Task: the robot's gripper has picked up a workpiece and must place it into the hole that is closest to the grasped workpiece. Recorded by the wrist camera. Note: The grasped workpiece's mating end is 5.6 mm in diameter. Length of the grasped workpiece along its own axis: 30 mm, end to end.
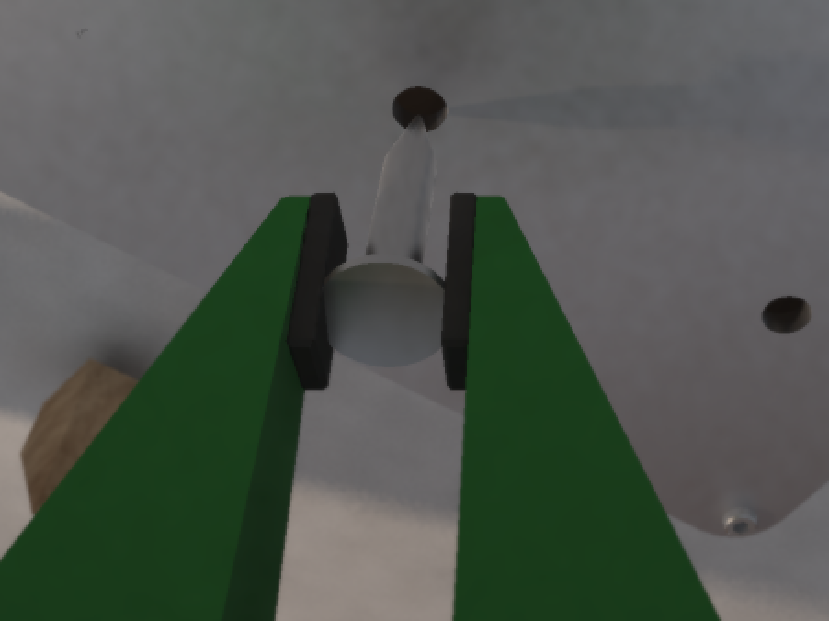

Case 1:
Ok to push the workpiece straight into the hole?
Yes. It's lined up and straight, so guide it straight in.
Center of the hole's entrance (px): (419, 109)
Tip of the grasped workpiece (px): (418, 118)
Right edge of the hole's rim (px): (446, 114)
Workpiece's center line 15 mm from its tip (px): (403, 206)
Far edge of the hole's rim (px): (415, 132)
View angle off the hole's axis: 35°
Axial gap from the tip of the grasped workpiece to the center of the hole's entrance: 1.2 mm
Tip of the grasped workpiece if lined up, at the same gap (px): (418, 116)
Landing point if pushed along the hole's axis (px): (419, 111)
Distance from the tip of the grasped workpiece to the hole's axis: 0.3 mm
